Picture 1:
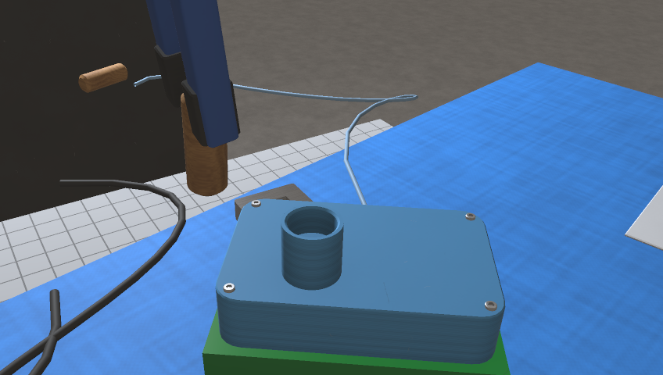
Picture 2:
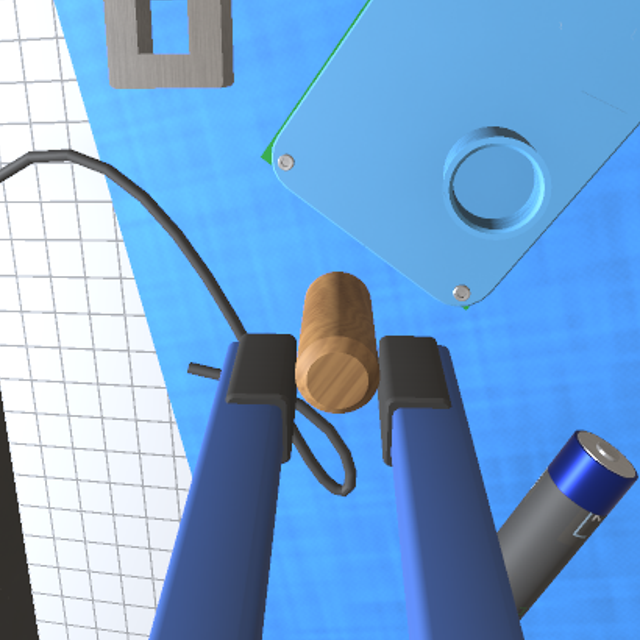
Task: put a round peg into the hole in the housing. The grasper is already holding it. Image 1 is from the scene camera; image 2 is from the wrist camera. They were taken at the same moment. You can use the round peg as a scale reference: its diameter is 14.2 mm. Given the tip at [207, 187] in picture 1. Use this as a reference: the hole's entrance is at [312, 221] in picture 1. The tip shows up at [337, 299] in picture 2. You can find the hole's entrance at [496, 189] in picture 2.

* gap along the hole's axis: 4 mm
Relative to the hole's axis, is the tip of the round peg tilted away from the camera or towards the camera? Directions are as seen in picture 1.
away
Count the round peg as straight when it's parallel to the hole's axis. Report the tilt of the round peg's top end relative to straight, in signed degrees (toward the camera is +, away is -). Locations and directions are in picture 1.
+8.1°
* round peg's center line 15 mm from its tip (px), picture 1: [206, 152]
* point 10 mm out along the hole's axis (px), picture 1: [312, 196]
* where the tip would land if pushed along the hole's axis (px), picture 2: [340, 294]
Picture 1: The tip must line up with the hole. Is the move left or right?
right
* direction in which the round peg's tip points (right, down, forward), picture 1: [-0.09, 0.77, 0.63]
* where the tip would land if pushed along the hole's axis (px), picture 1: [208, 196]
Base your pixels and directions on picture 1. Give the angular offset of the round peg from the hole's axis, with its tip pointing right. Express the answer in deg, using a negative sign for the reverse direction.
-2.6
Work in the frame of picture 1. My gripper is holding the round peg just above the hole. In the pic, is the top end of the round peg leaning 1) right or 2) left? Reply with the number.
1
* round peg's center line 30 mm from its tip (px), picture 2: [337, 359]
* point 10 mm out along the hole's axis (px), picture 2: [499, 198]
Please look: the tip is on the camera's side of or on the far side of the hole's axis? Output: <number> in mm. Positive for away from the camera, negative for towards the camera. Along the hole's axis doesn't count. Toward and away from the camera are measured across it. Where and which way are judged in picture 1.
19
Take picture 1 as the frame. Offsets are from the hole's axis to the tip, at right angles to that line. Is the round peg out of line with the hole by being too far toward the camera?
No
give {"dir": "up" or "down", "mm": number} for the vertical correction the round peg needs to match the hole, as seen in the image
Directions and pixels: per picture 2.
{"dir": "up", "mm": 25}
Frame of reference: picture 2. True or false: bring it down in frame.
False
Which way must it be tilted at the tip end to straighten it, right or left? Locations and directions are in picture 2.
right
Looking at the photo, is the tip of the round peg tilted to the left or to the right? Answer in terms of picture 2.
To the left.
